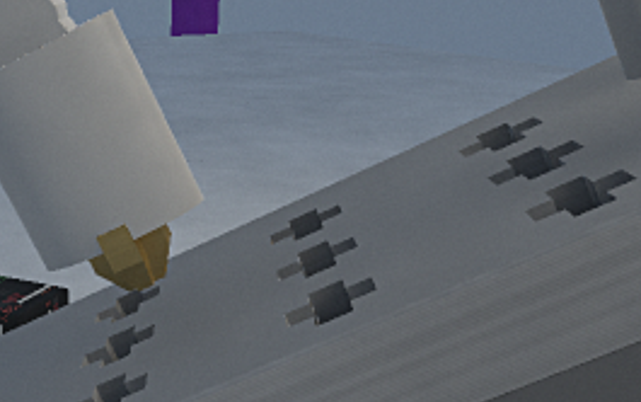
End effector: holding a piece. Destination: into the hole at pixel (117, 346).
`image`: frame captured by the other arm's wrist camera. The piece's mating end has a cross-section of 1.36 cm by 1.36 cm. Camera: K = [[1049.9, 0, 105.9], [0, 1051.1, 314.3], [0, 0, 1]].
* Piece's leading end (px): [148, 281]
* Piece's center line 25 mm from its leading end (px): [80, 150]
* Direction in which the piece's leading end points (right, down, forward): [0.45, 0.85, 0.27]
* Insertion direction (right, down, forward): [0.45, 0.85, 0.27]
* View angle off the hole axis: 73 deg
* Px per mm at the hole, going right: 5.7
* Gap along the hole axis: 9 mm
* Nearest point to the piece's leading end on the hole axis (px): [95, 304]
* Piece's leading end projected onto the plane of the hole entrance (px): [170, 324]
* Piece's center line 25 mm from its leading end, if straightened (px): [80, 150]
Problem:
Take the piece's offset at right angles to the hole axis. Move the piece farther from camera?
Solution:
Yes
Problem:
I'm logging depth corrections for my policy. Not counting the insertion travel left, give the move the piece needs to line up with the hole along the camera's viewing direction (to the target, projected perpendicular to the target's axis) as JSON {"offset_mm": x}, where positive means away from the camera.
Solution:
{"offset_mm": 3}
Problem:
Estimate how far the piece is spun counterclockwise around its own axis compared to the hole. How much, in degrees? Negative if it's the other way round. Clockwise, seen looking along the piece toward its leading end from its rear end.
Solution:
-3
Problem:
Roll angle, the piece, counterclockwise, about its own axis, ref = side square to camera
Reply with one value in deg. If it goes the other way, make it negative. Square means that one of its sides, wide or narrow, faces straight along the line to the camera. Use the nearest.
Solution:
-15
